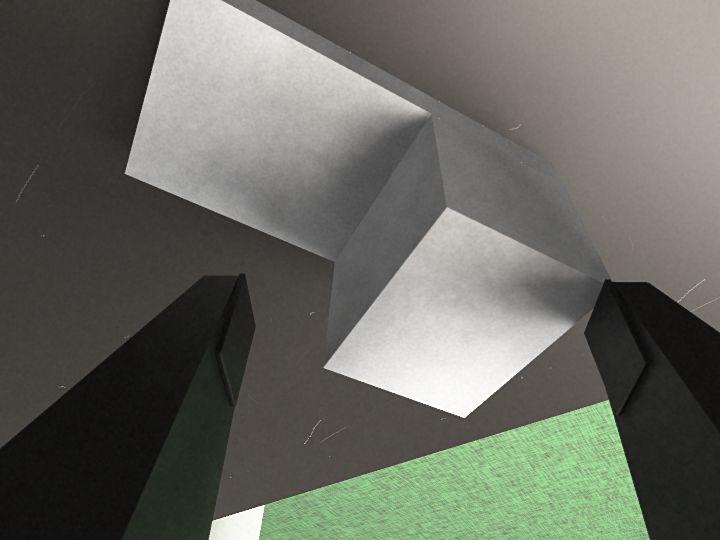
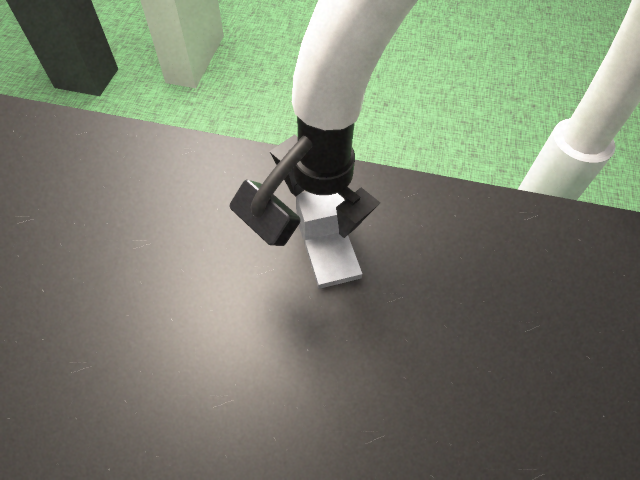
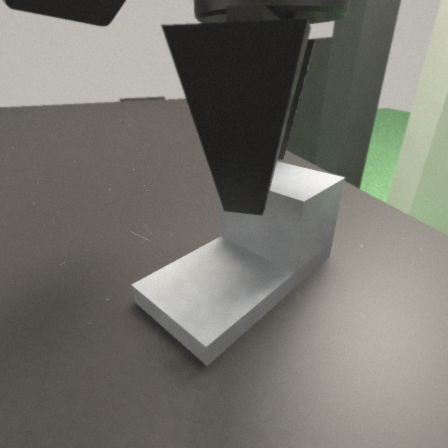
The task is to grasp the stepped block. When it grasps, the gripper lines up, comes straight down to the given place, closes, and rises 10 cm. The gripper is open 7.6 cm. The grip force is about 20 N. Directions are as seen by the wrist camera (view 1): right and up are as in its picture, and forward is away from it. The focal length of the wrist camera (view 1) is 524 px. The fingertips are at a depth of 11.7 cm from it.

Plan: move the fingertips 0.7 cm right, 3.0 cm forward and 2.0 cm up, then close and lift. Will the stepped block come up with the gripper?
Yes.

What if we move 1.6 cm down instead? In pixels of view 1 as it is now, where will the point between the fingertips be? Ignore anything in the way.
(420, 374)

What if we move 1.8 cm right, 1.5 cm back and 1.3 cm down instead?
(521, 375)

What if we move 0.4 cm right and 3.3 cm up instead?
(440, 155)

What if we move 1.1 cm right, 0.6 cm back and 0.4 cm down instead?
(476, 325)

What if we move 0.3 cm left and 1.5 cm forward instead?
(400, 299)

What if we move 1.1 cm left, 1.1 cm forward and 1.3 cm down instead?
(372, 353)

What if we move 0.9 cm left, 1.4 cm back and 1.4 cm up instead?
(385, 234)
